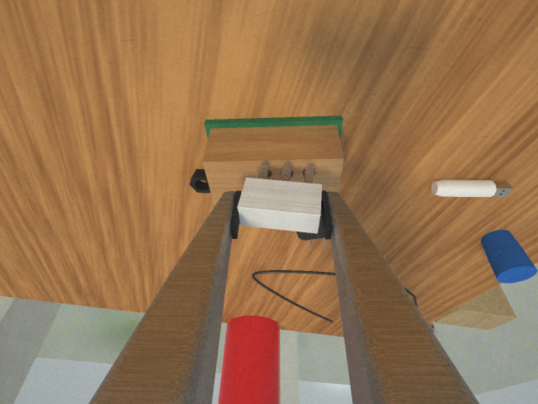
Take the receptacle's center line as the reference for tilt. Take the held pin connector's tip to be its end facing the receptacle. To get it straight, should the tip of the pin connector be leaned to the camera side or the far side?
Lean it 2° to the camera side.
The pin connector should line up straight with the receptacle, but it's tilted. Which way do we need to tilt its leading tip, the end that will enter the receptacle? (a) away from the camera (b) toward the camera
b
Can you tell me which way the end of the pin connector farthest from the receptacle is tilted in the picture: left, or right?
Left
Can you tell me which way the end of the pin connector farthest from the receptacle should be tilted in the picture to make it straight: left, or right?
Right
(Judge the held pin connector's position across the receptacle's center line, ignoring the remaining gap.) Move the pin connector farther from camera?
Yes
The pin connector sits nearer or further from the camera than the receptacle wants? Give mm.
Nearer, 7.7 mm.
